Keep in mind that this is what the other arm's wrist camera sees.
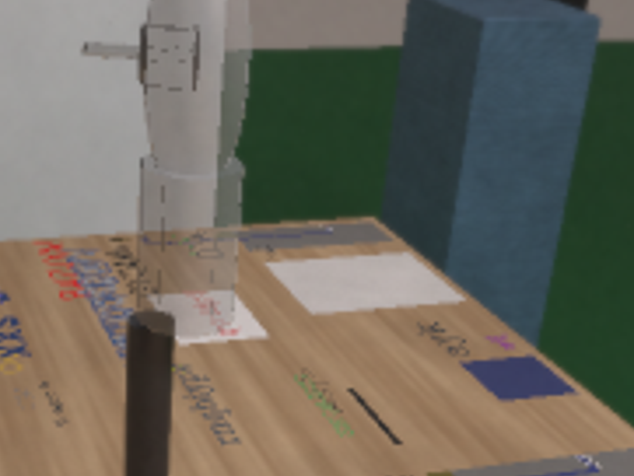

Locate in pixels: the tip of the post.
[151, 320]
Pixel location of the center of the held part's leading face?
[184, 317]
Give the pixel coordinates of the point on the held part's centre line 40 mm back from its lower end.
[197, 41]
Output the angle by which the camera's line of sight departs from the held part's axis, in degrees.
66°
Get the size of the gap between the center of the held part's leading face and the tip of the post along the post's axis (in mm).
0.4 mm
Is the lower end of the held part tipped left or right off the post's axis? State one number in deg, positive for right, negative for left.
0
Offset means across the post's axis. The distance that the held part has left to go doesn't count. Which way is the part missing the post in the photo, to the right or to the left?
It's missing it to the right.
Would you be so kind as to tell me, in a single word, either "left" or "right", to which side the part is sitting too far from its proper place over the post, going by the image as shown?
right
